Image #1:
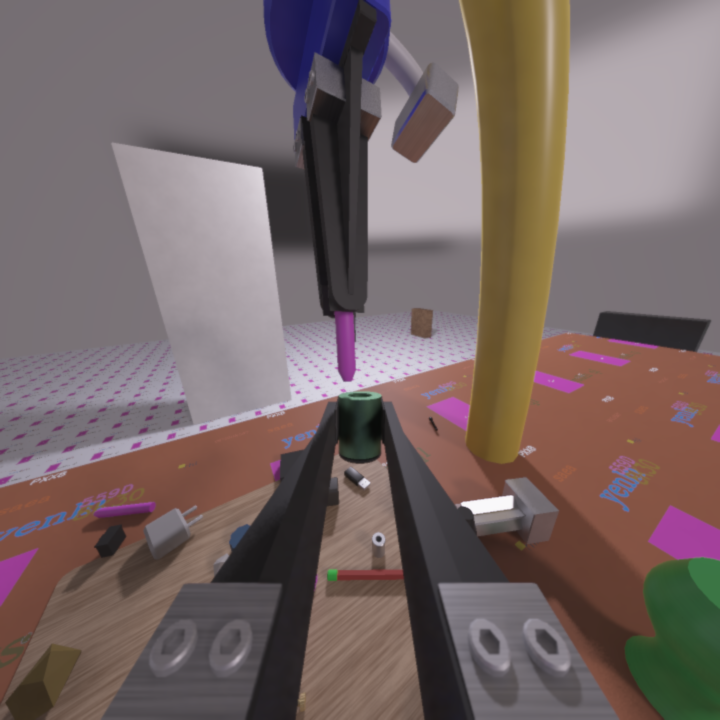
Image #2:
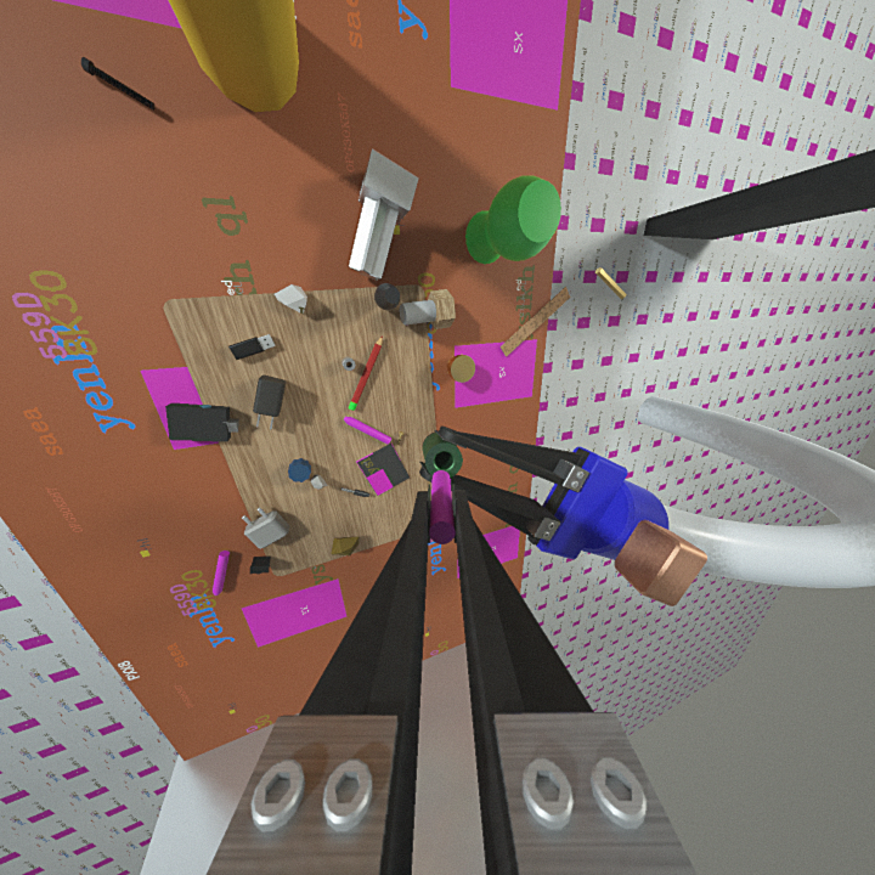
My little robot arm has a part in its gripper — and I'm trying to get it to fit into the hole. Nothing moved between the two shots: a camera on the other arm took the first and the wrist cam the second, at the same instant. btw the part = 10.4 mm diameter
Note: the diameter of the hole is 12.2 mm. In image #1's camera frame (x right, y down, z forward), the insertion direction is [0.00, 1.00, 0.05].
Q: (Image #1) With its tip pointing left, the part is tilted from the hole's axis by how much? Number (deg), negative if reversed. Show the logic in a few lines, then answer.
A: Tip at (347, 381)
30 mm back along its center line: (344, 328)
If it were straight, that would be at (347, 327)
The difference has a component of 2.9 px left
At about 1.81 px/mm, that's 2.9 / 1.81 = 1.6 mm
Its back end leans asin(1.6 / 30) = 3° that way, so its tip points right
So: -3
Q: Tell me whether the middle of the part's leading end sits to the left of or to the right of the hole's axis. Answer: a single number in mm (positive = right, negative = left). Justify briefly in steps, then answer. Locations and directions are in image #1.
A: Tip at (347, 381), hole at (359, 395)
Gap along the axis ≈ 7.4 mm
Pushed straight in, it lands at (347, 395)
Its miss has a component of 12.3 px left
Scale that way ≈ 1.8 px/mm
Offset = 12.3 / 1.8 = 6.8 mm
So: -6.8
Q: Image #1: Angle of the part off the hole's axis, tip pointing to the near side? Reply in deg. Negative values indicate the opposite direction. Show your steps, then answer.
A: If it were straight, the part would be seen about 82° from end-on
It's seen about 88° from end-on
Its back end leans 88 - 82 = 6° to the far side, so its tip points to the near side
So: 6
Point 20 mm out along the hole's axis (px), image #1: (359, 359)
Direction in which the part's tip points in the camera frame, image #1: [0.06, 1.00, -0.05]
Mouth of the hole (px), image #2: (444, 461)
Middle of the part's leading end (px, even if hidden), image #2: (441, 474)
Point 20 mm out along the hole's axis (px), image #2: (448, 472)
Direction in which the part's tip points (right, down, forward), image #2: [0.00, -0.24, 0.97]
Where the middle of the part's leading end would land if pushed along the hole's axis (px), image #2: (439, 470)
